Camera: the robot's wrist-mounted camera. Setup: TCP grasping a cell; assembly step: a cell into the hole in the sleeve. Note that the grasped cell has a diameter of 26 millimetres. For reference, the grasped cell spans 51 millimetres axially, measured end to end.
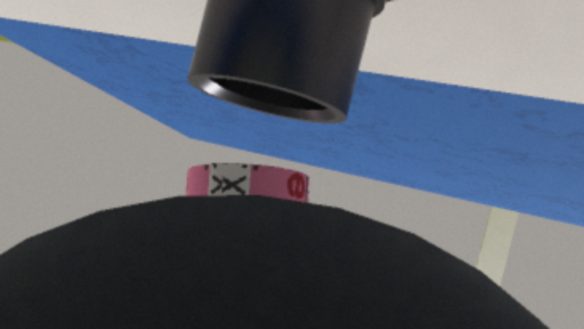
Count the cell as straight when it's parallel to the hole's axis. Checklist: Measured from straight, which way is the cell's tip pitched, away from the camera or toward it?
The tip is pitched 6° away from the camera.
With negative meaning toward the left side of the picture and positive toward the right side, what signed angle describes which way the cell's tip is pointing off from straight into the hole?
-10°
